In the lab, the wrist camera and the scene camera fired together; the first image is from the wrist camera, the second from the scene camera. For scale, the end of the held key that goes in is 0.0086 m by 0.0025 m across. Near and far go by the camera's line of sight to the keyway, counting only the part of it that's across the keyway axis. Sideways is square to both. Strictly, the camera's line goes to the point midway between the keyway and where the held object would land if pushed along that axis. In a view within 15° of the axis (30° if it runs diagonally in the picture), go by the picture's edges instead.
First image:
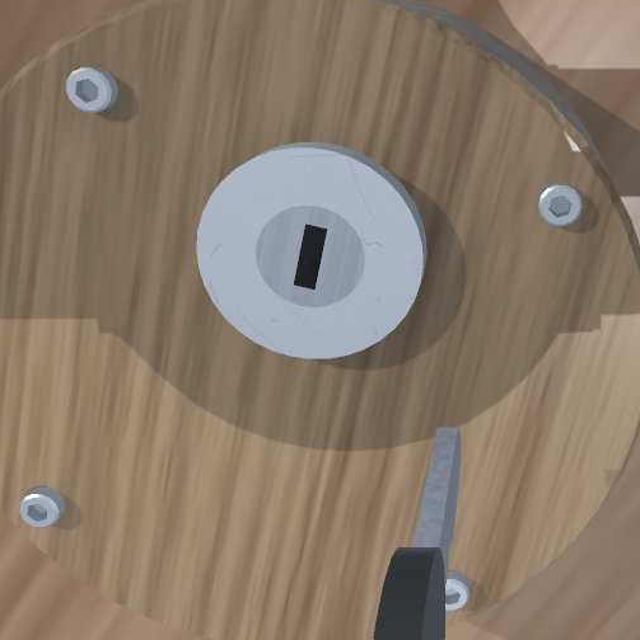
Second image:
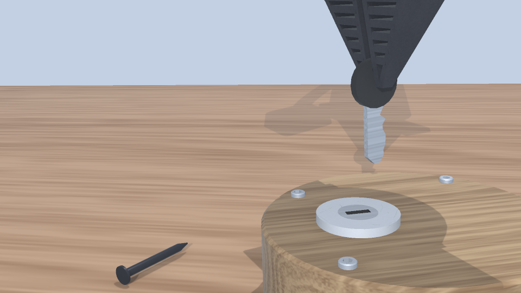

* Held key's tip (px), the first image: x=450, y=444
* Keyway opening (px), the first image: x=310, y=257
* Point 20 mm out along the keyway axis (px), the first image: x=254, y=326
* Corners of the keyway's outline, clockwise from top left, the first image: x=305, y=223, x=327, y=228, x=315, y=289, x=293, y=284
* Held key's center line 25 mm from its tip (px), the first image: x=423, y=607
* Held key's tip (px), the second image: x=375, y=162
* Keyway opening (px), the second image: x=357, y=212
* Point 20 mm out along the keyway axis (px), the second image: x=358, y=159
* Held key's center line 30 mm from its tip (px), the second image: x=374, y=89
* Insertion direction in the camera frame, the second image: [0.03, 0.96, 0.27]
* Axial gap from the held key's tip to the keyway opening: 10.4 mm
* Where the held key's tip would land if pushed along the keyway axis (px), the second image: x=374, y=186
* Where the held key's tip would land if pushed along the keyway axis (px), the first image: x=458, y=397
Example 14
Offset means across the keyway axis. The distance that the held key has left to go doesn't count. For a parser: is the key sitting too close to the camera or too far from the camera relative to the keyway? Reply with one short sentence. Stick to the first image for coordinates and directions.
It is too far from the camera.
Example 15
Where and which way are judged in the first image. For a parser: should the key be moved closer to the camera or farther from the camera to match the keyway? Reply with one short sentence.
It should be moved closer to the camera.
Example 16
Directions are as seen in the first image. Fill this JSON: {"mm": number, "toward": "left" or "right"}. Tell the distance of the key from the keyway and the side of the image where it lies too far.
{"mm": 26.2, "toward": "right"}
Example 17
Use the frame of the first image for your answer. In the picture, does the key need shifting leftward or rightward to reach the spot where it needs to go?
It needs shifting leftward.
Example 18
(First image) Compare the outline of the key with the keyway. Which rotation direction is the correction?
Clockwise
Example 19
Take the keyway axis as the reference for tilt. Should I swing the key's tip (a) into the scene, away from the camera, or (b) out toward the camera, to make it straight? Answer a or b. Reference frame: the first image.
b
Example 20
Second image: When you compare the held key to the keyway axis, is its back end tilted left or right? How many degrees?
Left, 2°
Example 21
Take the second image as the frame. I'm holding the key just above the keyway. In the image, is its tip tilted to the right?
Yes
